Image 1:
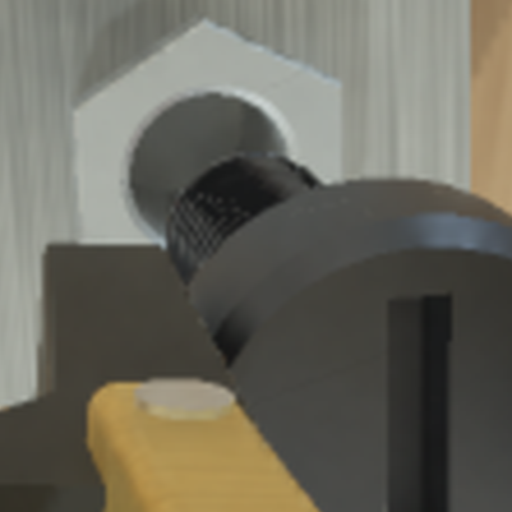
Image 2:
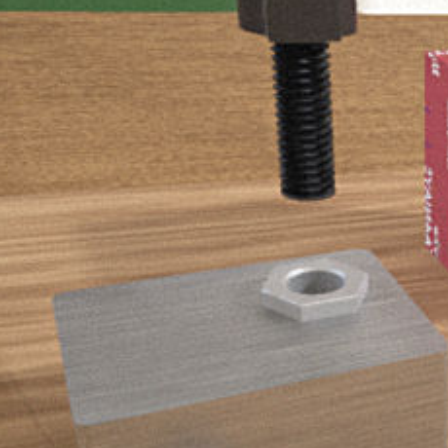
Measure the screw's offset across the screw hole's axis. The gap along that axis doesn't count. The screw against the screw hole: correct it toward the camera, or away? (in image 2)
away
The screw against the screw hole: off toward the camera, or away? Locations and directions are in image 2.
toward the camera
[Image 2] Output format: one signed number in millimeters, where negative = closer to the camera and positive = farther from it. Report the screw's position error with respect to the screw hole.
-0.8
